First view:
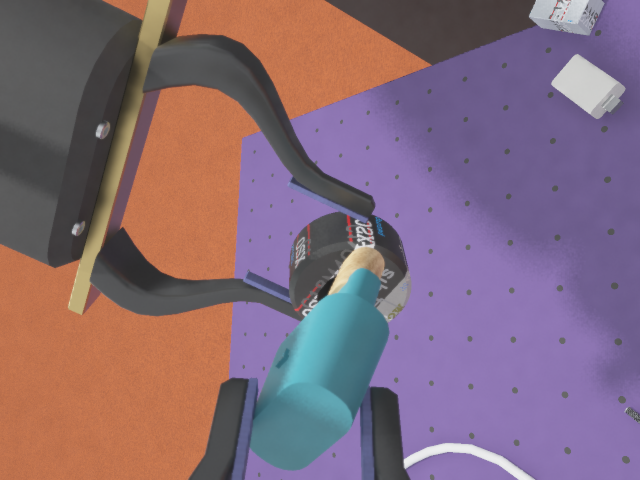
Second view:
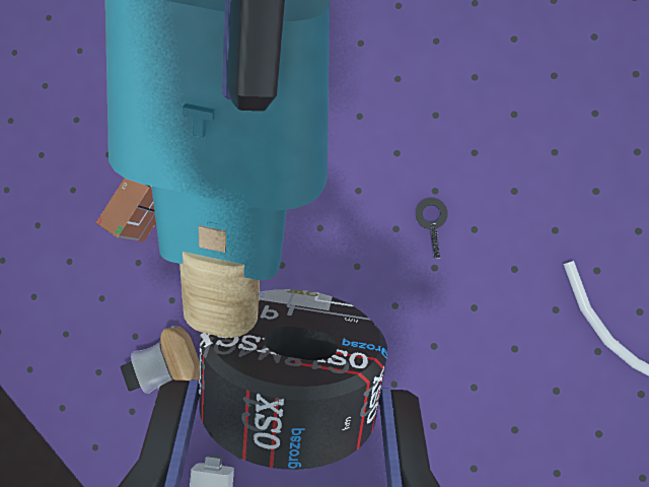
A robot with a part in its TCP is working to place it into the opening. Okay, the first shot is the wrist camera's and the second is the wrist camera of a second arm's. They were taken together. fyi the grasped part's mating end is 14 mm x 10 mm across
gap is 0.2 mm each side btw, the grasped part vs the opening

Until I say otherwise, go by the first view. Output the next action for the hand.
Tilt the part's tail end 16.4 degrees right and 8.7 degrees farther from the camera, pivoting on its tip. Move the part 0.0082 m left and 0.0133 m farther from the camera. Then push it straight in.
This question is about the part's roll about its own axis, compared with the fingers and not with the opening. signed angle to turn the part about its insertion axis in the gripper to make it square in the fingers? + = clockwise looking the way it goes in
-30.4°
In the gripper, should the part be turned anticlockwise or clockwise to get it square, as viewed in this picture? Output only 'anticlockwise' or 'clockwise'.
anticlockwise
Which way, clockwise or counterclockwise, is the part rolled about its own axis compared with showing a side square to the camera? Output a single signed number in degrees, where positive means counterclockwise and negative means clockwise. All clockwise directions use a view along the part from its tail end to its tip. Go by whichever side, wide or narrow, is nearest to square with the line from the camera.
-17.1
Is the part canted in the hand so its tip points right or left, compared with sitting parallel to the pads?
right
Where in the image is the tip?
(363, 265)
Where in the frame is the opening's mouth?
(337, 293)
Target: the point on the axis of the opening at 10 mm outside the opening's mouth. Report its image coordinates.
(339, 316)
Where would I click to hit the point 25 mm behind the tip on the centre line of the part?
(341, 318)
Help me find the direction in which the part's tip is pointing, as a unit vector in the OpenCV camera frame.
[0.27, -0.47, 0.84]
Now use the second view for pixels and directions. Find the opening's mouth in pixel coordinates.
(300, 342)
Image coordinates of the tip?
(220, 315)
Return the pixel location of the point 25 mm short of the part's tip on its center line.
(220, 215)
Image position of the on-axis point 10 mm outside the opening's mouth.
(305, 297)
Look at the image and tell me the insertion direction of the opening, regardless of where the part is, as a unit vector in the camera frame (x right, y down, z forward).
[-0.10, 0.91, 0.40]
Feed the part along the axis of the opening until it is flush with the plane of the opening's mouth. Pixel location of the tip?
(220, 335)
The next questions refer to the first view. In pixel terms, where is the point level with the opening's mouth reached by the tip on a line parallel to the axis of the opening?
(361, 255)
